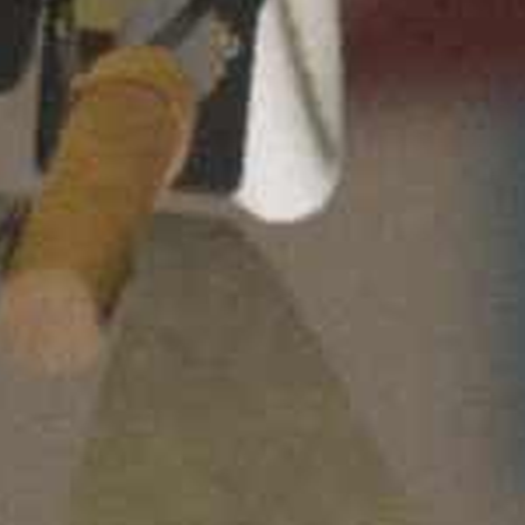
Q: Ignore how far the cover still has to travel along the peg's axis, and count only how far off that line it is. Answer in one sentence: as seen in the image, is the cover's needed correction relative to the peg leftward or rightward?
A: Its needed correction is leftward.
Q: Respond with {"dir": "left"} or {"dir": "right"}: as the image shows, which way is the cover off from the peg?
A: {"dir": "right"}
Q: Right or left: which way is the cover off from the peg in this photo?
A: It's off to the right.
